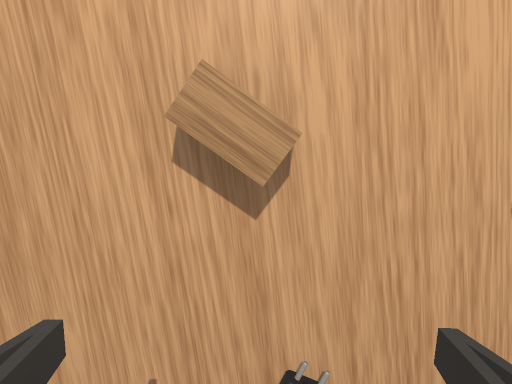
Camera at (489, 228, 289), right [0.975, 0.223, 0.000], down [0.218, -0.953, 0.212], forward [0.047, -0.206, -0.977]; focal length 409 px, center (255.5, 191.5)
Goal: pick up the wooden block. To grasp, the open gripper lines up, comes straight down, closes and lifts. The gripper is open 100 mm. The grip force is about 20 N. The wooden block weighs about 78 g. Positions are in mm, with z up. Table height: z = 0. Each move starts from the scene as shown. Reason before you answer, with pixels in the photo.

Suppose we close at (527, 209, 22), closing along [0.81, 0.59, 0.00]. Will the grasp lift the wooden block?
Open fingertips: (236, 176) and (378, 115)
Their height above the table: 22 mm
Way in: clear.
The fingers overlap it by 23 mm from their tips.
They meet a corner or a slope.
That's too steep for friction to hold.
Answer: No

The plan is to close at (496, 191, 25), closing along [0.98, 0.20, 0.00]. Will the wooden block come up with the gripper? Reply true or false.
Open fingertips: (176, 161) and (330, 164)
Their height above the table: 25 mm
Way in: clear.
The fingers overlap it by 20 mm from their tips.
They meet a corner or a slope.
That's too steep for friction to hold.
Answer: false

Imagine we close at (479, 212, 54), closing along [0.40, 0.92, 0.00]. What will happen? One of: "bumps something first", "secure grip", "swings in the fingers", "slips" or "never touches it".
Open fingertips: (182, 198) and (285, 54)
Their height above the table: 54 mm
Way in: clear.
Between the pads: nothing. They close 9 mm short of it.
Answer: never touches it

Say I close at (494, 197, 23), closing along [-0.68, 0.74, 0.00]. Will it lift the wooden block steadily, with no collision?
Open fingertips: (214, 83) and (290, 216)
Their height above the table: 23 mm
Way in: a finger hits the wooden block at (218, 77).
Answer: No
